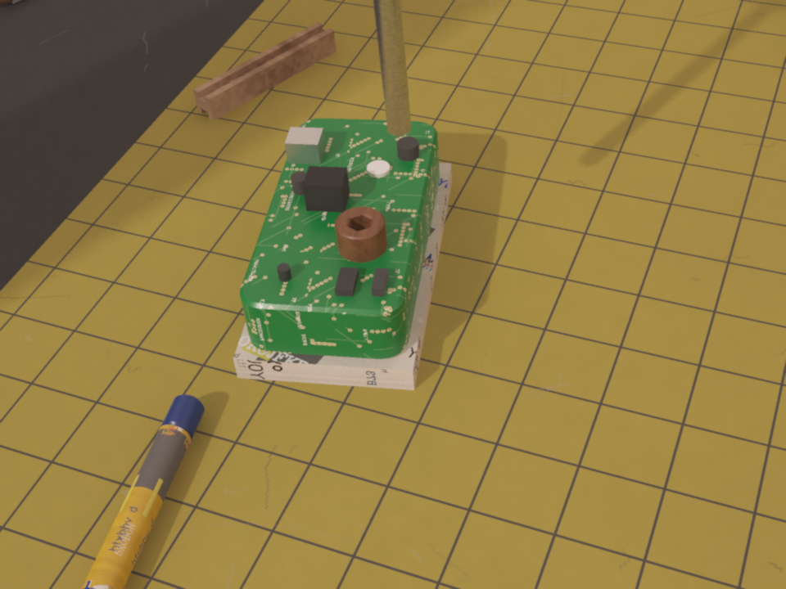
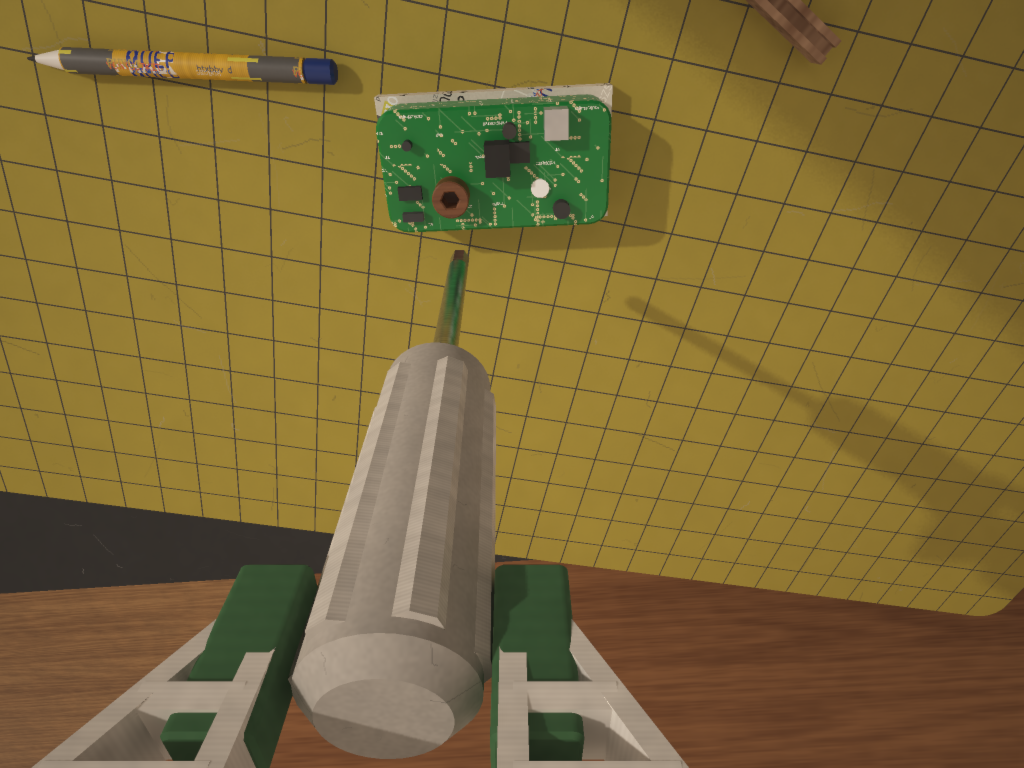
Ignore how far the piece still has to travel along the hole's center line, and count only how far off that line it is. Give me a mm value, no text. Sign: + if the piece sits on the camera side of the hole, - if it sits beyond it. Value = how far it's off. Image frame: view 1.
-1.6
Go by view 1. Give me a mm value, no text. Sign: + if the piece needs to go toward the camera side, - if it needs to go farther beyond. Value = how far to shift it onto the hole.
1.6
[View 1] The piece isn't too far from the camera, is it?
Yes, it is.
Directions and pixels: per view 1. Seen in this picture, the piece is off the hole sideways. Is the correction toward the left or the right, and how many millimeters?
Toward the left, 11.6 mm
